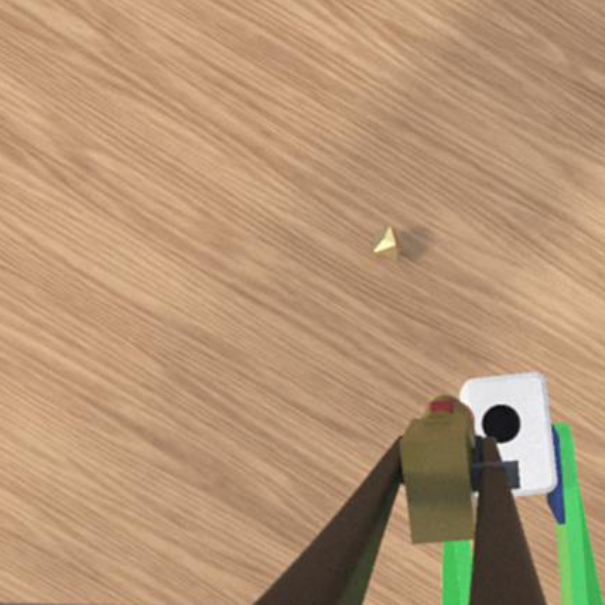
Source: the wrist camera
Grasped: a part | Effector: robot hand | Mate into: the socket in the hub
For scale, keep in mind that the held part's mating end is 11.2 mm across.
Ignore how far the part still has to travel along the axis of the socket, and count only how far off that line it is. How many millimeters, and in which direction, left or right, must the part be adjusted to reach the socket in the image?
14.9 mm, right

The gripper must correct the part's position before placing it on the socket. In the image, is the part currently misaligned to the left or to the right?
To the left

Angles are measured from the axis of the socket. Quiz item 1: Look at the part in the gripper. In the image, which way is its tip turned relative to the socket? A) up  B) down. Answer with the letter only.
A

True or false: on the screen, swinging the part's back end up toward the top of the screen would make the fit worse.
False

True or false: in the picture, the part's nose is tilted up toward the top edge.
True

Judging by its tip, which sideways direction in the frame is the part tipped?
Right

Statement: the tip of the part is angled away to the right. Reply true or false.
true
